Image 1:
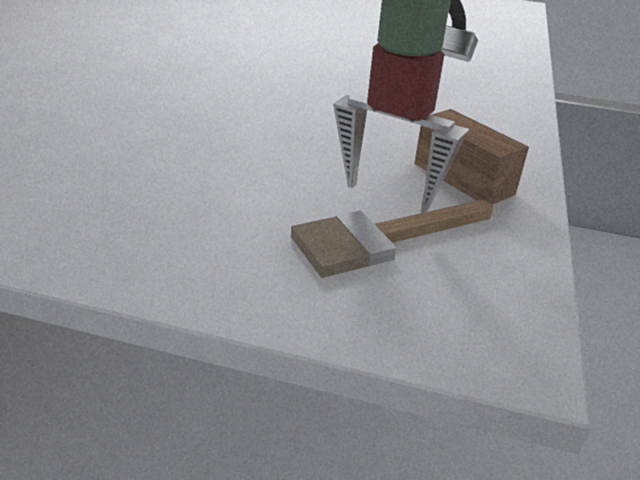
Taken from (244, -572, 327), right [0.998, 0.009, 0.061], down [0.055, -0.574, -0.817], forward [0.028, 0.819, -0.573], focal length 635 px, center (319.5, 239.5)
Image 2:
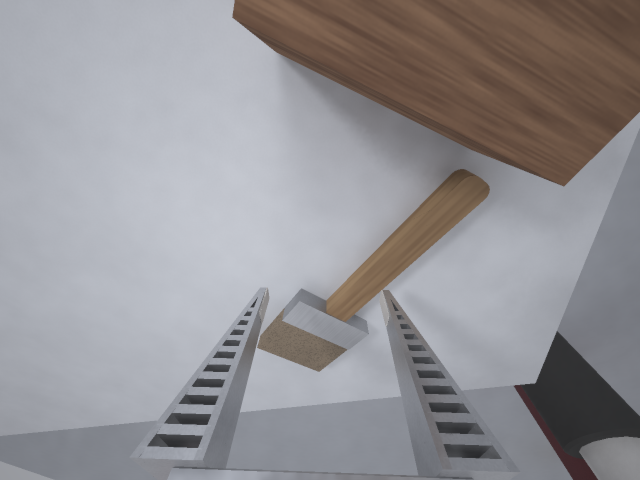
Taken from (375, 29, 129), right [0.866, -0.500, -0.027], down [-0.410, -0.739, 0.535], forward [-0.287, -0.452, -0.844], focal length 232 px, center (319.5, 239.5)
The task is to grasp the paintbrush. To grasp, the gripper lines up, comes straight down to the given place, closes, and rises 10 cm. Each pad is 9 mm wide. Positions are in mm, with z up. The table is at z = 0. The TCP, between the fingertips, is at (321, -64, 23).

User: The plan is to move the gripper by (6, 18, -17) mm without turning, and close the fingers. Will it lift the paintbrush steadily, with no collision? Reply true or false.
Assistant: false

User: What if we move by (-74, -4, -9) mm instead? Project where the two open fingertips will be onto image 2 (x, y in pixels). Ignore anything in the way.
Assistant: (196, 321) and (287, 323)

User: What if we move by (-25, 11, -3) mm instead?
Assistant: (229, 291) and (336, 293)

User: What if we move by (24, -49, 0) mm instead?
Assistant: (338, 325) and (439, 328)

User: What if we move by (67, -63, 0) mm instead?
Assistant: (405, 318) and (511, 320)
